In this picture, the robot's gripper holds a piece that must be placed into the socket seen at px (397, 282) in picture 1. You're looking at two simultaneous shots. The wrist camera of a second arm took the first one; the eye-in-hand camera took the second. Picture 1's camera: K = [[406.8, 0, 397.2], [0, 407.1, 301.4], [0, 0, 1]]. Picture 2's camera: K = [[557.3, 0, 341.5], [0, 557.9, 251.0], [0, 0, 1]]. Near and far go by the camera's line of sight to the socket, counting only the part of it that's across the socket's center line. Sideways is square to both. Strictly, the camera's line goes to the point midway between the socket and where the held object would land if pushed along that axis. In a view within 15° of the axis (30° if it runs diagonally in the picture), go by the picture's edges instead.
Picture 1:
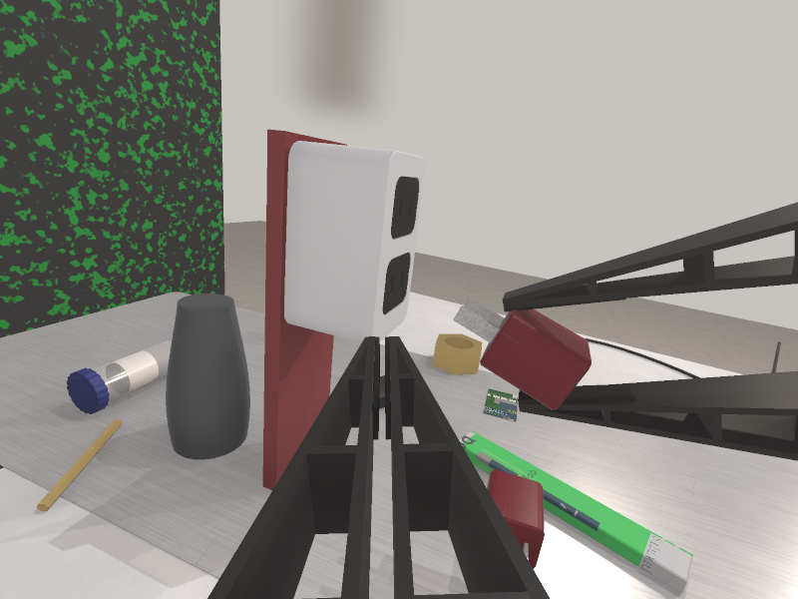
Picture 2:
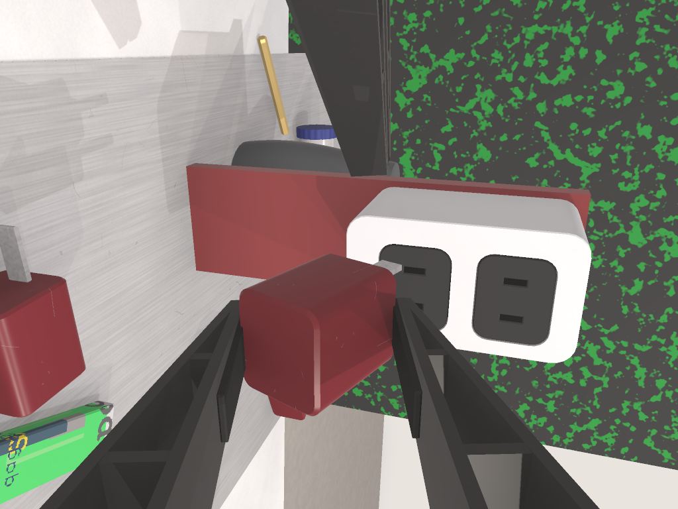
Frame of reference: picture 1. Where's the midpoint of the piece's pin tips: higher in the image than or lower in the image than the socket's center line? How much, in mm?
Lower, 4.8 mm
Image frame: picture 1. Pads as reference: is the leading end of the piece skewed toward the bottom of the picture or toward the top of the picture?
Up
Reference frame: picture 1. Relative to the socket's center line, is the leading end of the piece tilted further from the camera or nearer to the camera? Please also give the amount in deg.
Nearer, 5°
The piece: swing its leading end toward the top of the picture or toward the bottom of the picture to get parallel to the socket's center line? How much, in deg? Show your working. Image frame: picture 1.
Leading end at (461, 308)
30 mm back along its center line: (532, 351)
If it were straight, that would be at (543, 325)
The difference has a component of 27.2 px toward the bottom of the picture
At about 2.76 px/mm, that's 27.2 / 2.76 = 9.9 mm
Its back end leans asin(9.9 / 30) = 19° that way, so its leading end points toward the top of the picture
=> Down, 19°
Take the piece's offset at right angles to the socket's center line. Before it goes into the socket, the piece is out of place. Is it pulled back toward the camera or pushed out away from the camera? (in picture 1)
Pulled back
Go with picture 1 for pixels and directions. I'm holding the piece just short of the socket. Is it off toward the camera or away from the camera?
It's off toward the camera.
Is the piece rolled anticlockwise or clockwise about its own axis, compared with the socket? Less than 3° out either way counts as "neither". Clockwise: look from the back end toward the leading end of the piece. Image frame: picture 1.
neither
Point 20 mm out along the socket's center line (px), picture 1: (442, 291)
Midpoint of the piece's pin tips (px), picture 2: (391, 286)
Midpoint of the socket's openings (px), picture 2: (413, 288)
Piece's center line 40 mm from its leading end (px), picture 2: (294, 342)
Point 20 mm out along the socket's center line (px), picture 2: (401, 314)
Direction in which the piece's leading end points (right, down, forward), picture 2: [0.60, -0.26, 0.75]
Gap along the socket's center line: 31.4 mm
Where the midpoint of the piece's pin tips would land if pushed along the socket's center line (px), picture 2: (412, 248)
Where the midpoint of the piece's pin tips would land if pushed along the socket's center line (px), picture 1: (385, 291)
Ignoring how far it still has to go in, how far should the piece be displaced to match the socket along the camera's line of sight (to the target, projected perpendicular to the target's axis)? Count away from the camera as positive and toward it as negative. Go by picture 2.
+12.8 mm
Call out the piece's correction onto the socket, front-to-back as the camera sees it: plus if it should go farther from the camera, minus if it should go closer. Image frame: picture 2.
+12.8 mm
